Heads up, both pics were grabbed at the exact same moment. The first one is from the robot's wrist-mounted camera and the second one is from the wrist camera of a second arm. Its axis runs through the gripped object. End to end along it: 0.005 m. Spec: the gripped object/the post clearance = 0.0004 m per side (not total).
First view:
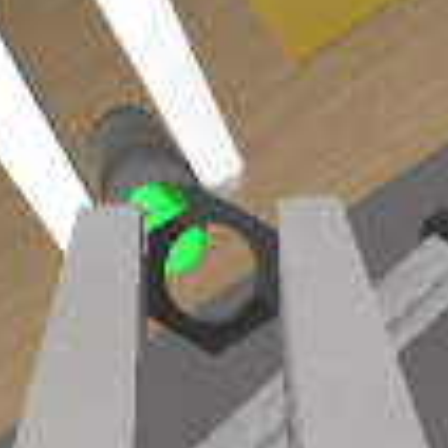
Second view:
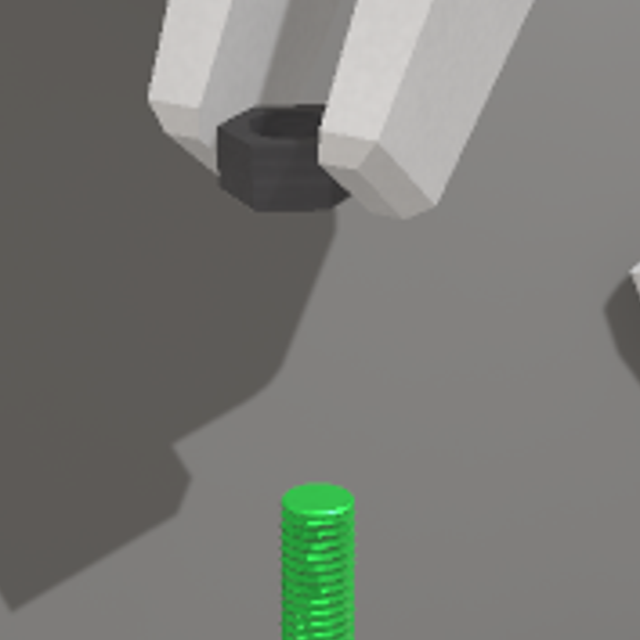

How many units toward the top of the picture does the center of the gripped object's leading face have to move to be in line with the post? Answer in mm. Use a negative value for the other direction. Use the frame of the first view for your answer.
-1.2
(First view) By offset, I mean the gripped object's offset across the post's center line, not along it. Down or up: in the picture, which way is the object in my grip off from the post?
up
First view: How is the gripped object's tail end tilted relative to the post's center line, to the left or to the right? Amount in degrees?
left, 3°
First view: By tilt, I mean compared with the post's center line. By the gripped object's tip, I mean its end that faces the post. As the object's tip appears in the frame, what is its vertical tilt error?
Tip tilted down
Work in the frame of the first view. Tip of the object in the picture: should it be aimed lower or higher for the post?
higher
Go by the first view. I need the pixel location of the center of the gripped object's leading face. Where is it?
(210, 271)
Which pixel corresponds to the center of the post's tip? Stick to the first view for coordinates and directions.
(170, 240)
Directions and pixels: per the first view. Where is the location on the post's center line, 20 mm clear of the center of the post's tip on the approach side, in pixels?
(187, 277)
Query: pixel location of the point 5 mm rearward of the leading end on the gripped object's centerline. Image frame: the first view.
(212, 273)
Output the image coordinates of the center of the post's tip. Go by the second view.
(318, 497)
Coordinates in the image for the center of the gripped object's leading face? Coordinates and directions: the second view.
(293, 189)
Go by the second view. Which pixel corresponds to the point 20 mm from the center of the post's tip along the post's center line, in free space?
(318, 252)
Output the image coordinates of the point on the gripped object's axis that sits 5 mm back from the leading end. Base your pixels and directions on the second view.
(292, 125)
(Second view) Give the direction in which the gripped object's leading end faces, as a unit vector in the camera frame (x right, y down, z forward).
[0.01, 0.93, 0.38]
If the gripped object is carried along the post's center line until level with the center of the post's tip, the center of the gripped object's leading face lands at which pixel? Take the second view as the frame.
(294, 499)
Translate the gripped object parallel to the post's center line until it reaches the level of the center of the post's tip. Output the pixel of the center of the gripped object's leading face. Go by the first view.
(185, 225)
